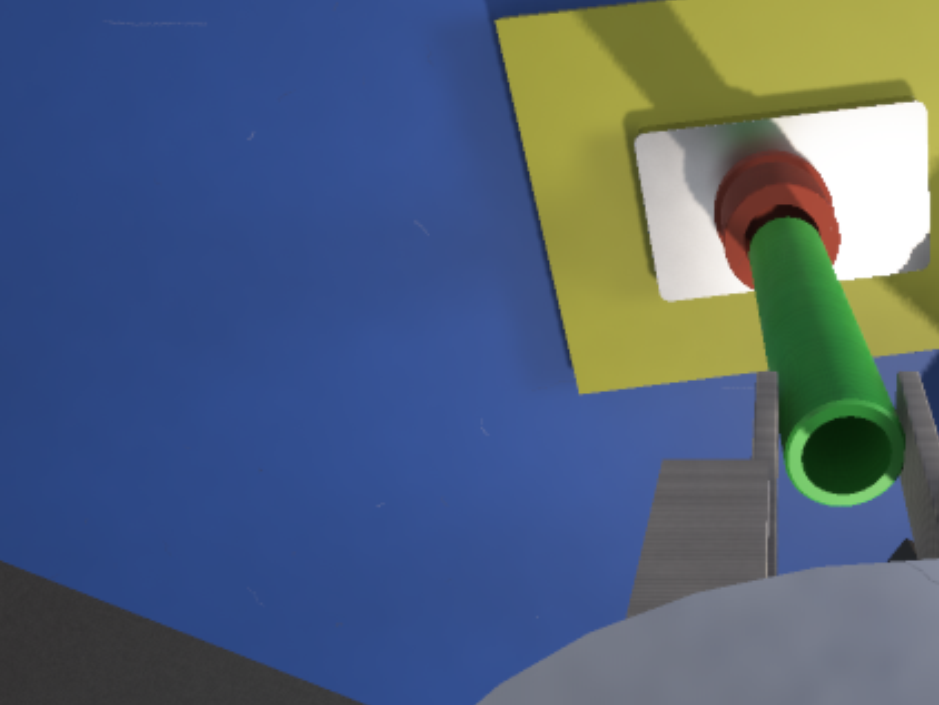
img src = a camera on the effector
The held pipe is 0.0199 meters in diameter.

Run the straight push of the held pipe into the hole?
Yes. It's lined up and straight, so guide it straight in.
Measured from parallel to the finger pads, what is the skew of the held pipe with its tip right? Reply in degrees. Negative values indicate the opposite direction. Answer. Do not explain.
-5
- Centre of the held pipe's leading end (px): (786, 253)
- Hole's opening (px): (782, 242)
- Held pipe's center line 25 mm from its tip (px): (796, 286)
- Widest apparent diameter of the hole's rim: 77 px
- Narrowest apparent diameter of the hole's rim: 74 px
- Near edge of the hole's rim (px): (771, 206)
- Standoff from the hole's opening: 11.7 mm
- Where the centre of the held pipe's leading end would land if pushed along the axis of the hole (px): (782, 240)
